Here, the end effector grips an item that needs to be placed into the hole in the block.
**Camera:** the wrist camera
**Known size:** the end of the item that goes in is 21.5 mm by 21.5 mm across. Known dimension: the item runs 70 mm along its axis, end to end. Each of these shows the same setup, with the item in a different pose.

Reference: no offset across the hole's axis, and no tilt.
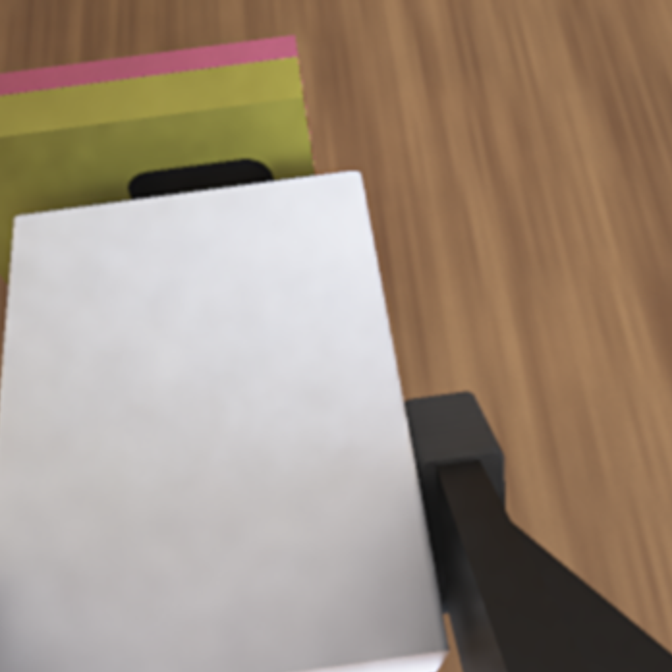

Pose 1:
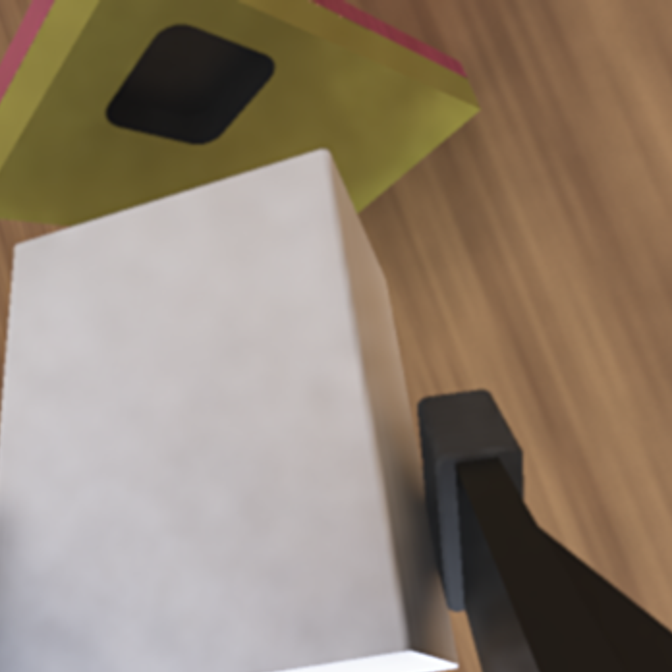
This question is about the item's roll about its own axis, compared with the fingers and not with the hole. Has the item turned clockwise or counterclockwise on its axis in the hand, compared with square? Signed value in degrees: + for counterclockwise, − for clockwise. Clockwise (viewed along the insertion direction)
+13
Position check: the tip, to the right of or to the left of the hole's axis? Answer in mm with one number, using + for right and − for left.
-4.7
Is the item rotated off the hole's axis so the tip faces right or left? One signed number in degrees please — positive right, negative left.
+13
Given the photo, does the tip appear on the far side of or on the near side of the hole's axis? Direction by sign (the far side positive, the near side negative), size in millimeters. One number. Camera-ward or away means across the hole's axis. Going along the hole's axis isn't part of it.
+4.6
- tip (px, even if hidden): [214, 234]
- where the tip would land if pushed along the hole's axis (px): [171, 118]

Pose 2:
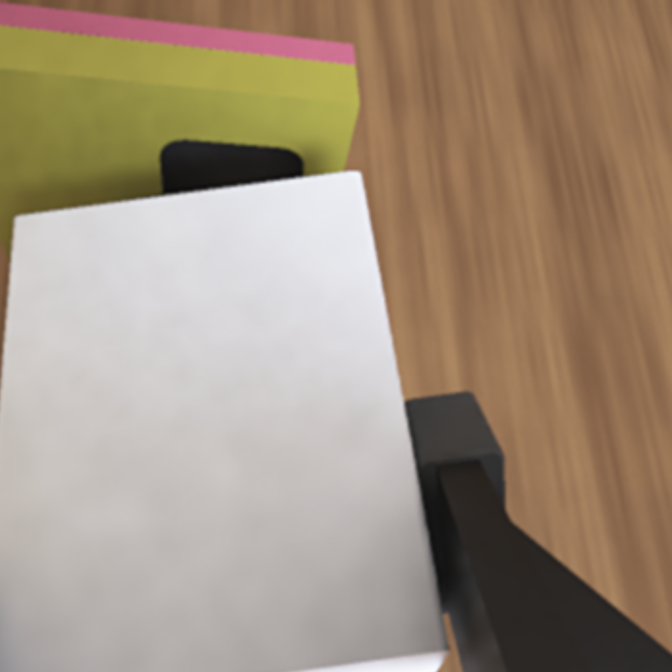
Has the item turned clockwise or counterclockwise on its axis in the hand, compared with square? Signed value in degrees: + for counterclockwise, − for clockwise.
0
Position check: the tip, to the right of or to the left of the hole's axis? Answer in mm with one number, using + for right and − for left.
-3.1
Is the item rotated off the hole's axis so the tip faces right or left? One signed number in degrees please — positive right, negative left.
-2
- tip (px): [213, 234]
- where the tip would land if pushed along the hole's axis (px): [212, 194]

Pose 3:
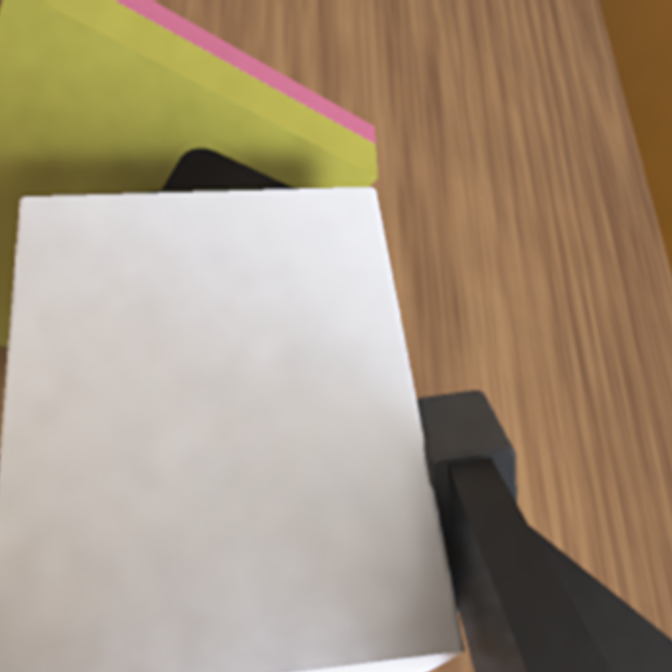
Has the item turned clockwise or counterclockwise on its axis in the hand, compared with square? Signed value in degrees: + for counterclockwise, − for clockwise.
-9
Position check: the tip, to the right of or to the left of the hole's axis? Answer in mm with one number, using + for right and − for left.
-2.0
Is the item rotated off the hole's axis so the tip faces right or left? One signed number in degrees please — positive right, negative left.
-5
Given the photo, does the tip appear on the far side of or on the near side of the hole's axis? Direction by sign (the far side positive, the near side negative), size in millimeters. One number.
-4.7
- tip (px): [212, 234]
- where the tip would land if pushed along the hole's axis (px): [214, 190]

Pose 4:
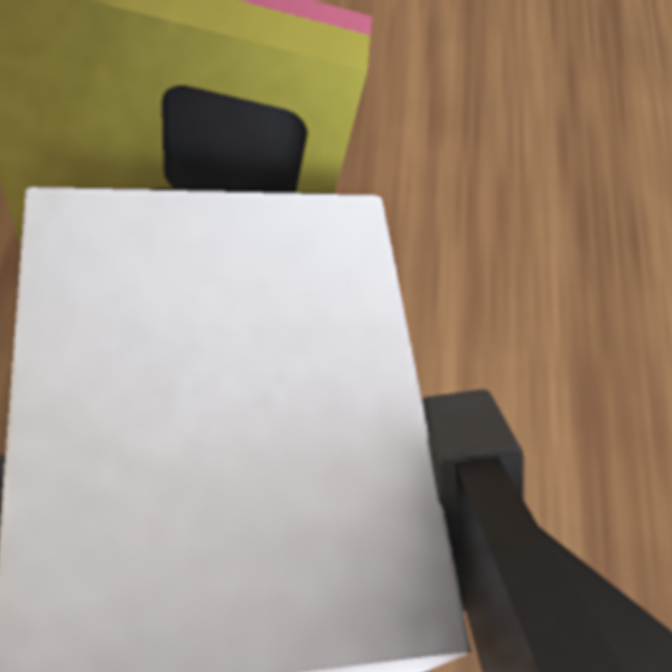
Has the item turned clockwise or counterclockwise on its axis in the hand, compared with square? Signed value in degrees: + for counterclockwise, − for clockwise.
-13
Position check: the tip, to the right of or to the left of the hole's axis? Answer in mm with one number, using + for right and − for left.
-0.9
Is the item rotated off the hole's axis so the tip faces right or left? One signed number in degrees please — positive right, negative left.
-11
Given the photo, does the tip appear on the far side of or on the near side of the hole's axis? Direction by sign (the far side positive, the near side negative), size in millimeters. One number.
+5.1
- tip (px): [212, 234]
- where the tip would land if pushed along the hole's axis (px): [223, 176]
